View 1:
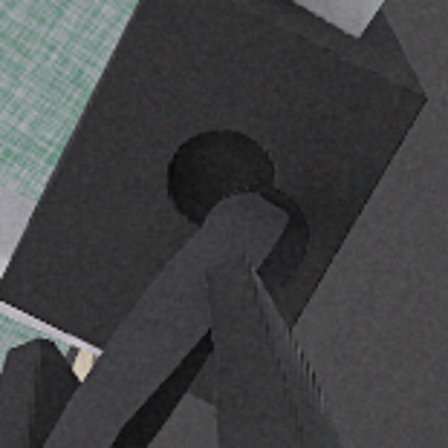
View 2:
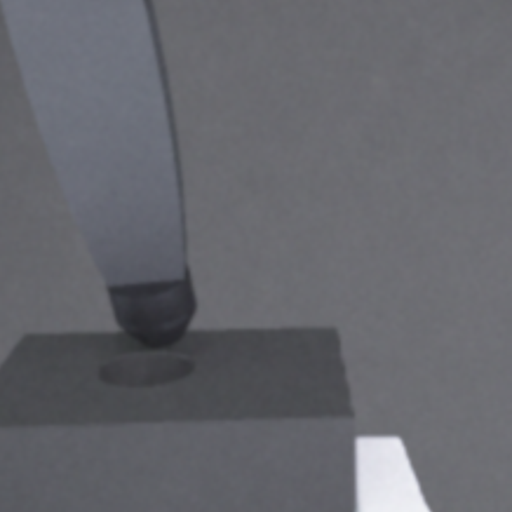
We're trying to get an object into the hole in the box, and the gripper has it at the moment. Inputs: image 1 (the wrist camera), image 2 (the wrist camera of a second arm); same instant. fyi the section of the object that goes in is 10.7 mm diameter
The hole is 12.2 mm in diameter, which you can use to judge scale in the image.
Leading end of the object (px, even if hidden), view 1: (264, 227)
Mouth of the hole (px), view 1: (222, 182)
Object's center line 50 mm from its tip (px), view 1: (146, 369)
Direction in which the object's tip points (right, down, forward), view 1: [0.27, -0.02, 0.96]
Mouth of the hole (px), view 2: (145, 368)
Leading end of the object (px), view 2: (162, 334)
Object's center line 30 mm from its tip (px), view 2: (106, 113)
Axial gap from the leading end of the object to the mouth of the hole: 2.5 mm
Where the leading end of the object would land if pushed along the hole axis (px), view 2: (163, 351)
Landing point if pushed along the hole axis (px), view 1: (264, 218)

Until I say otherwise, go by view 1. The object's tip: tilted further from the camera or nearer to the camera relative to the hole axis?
Further

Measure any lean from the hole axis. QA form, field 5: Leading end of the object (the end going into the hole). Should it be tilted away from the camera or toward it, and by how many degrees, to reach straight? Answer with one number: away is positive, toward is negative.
-12°

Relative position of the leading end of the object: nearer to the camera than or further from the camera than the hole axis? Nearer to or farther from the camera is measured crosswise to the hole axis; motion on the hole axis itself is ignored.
Further

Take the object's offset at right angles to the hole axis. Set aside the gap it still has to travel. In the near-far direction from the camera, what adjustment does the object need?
Move it nearer the camera.

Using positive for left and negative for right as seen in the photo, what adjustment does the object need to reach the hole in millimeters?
+4.7 mm

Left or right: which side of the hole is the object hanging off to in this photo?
right
